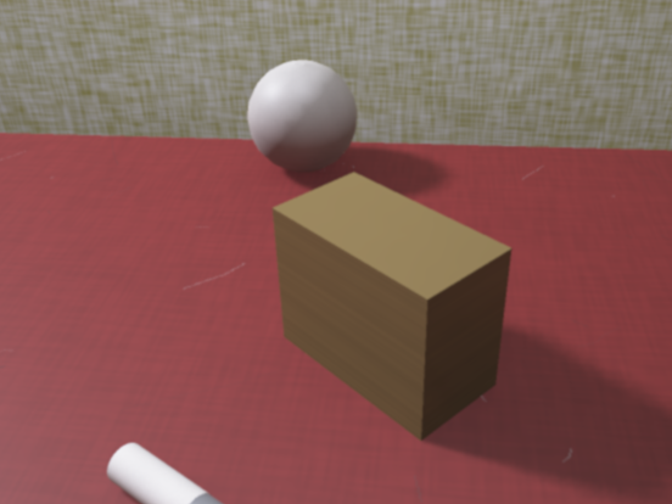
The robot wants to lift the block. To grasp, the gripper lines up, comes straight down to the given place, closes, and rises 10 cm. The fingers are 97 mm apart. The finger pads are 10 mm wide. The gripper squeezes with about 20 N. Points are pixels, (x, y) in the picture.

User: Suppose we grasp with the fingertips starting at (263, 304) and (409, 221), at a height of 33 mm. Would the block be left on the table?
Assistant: No.
